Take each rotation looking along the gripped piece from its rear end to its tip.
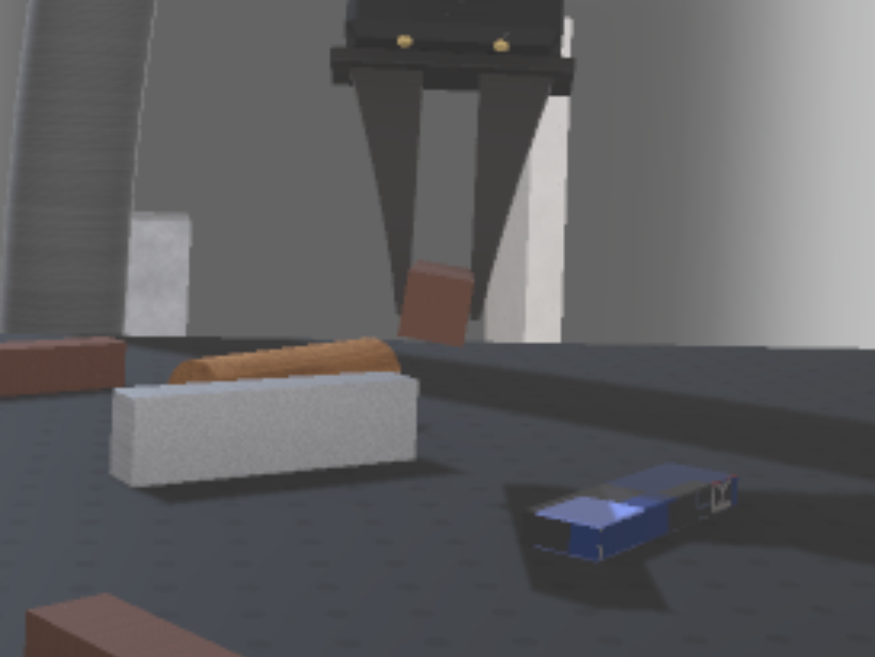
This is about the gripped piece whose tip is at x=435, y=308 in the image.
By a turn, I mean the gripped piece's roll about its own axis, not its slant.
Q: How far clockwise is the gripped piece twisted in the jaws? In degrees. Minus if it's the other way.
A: -7

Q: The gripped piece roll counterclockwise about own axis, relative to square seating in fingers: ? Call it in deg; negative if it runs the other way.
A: 7
